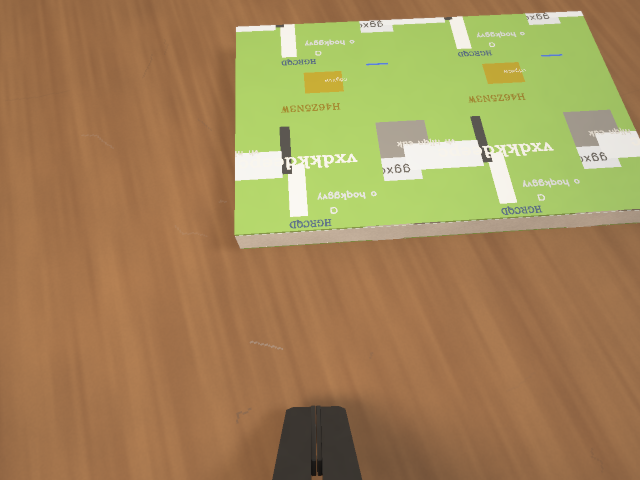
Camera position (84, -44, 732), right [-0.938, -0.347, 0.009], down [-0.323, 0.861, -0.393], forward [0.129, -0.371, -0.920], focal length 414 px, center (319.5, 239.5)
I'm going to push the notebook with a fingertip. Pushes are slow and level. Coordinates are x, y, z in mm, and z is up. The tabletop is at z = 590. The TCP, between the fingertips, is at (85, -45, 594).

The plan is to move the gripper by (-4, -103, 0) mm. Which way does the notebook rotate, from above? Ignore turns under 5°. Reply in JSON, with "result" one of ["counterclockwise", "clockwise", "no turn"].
{"result": "no turn"}

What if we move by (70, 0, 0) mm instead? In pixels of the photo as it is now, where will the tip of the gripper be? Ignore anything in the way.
(114, 332)

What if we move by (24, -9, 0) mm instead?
(255, 356)
